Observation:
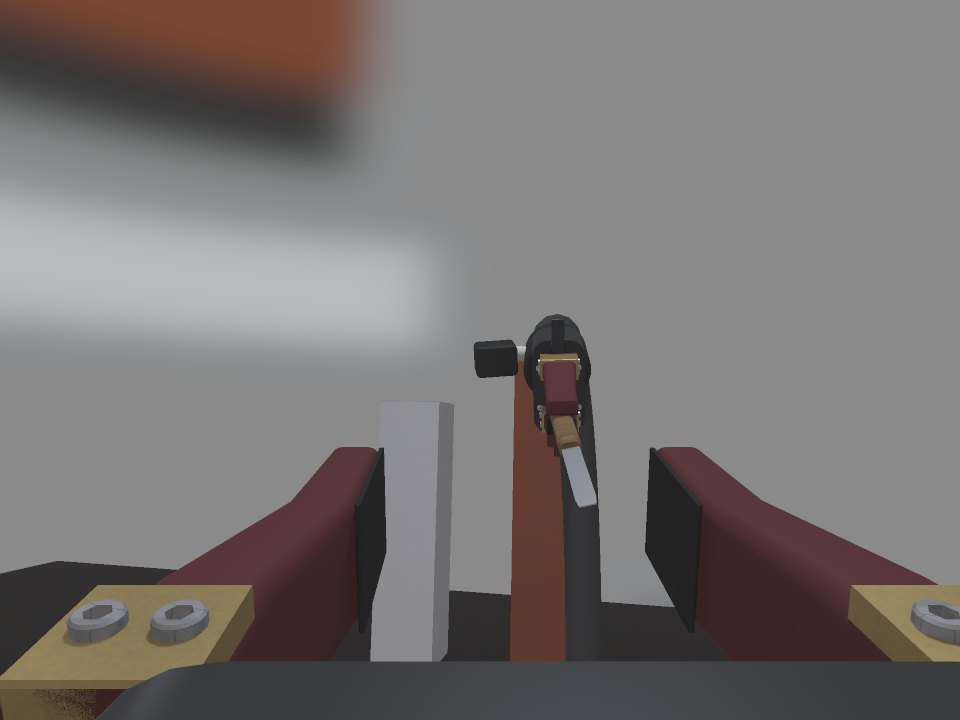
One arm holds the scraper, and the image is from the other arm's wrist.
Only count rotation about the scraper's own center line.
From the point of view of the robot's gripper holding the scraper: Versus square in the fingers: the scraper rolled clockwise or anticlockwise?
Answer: clockwise
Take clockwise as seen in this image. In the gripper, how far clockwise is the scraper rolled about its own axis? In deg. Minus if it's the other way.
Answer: -10
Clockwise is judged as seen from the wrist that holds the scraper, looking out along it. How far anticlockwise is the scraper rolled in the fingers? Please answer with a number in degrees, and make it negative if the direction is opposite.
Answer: -10
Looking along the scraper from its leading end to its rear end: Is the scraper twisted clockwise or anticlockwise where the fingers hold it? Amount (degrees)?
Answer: anticlockwise, 10 degrees
